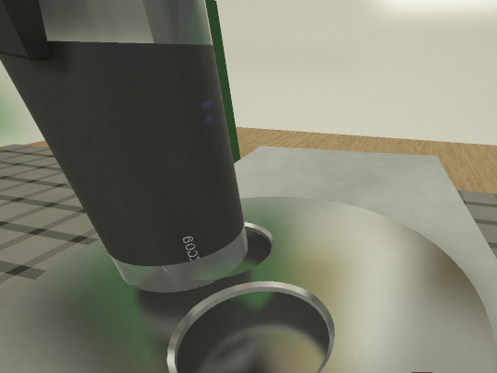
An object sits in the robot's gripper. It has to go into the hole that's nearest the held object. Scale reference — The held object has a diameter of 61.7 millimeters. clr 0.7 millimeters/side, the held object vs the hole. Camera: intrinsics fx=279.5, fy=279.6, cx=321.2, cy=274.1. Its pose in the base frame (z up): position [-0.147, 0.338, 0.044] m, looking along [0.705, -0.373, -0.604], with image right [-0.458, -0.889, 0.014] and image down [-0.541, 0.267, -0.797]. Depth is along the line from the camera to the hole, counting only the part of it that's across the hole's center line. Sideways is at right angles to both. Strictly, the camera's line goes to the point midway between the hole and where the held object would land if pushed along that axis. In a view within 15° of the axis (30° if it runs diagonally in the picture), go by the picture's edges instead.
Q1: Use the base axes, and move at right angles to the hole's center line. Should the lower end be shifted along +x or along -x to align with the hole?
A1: +x

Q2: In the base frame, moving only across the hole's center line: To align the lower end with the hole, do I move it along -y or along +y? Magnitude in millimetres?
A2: -y, 17.1 mm

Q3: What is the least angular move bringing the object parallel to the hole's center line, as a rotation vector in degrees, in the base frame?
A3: [1, 2, 0]

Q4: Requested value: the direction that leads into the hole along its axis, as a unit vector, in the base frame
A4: [0.00, 0.00, -1.00]

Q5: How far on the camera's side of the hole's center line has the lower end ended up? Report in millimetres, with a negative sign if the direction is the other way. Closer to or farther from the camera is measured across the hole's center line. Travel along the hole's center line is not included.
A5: 17.0

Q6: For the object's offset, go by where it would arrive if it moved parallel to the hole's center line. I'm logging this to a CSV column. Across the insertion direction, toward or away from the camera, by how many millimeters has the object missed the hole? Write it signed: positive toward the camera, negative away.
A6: 17.0

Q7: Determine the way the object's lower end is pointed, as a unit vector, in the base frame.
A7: [0.03, -0.01, -1.00]

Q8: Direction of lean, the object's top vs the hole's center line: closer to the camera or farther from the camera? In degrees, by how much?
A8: Closer, 2°
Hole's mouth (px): (218, 246)
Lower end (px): (188, 255)
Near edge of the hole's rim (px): (229, 274)
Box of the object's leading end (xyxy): [126, 228, 244, 292]
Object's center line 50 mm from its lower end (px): (154, 156)
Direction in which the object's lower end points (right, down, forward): [-0.02, 0.78, 0.63]
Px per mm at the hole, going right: 1.7
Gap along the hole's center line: 8.0 mm
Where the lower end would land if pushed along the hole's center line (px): (192, 267)
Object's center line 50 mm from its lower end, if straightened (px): (156, 155)
